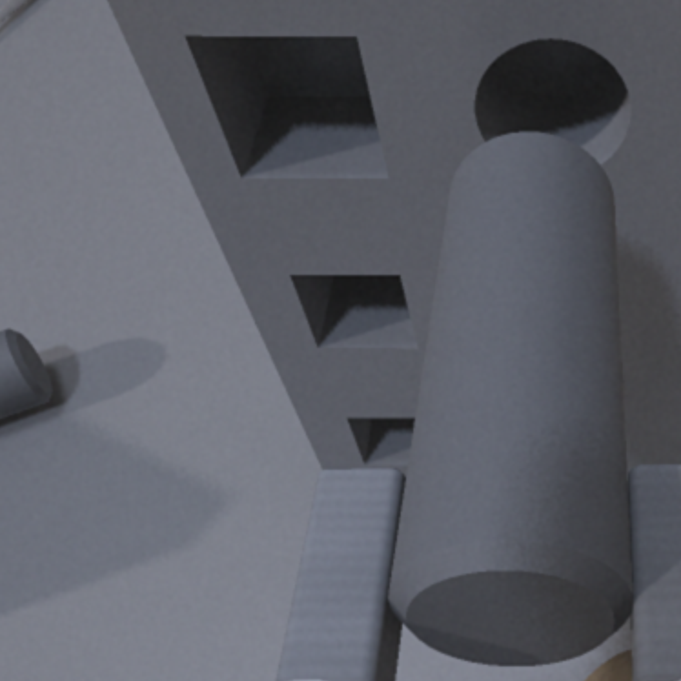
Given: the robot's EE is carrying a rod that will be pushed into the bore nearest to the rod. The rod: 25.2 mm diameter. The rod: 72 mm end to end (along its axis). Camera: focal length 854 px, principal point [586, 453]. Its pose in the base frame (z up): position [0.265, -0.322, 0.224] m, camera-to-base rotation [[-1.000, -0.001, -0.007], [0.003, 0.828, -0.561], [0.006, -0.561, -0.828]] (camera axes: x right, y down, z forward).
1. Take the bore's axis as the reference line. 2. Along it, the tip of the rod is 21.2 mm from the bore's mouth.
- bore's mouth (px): [552, 113]
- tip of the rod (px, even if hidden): [532, 199]
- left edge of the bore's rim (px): [474, 108]
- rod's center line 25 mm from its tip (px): [527, 310]
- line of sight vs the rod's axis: 35 degrees
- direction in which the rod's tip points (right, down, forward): [-0.01, -0.79, 0.62]
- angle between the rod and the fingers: 4 degrees
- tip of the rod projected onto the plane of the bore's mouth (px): [536, 115]
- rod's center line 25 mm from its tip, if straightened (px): [526, 319]

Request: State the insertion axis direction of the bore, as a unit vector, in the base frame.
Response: [0.00, -1.00, 0.00]

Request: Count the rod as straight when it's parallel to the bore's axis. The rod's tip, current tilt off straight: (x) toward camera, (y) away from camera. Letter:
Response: y

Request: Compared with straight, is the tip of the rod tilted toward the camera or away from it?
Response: The tip is tilted 4° away from the camera.

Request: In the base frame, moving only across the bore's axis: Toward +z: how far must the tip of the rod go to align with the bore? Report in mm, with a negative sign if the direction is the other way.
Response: 0.4

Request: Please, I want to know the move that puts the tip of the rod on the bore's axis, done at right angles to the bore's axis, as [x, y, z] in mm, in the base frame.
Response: [-2.7, 0.0, 0.4]

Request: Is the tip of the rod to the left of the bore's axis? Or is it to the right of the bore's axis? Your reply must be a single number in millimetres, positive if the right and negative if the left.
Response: -2.7

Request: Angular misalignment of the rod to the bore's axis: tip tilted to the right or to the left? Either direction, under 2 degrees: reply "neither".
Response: neither

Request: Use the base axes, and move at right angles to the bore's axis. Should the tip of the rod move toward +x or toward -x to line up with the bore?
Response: -x
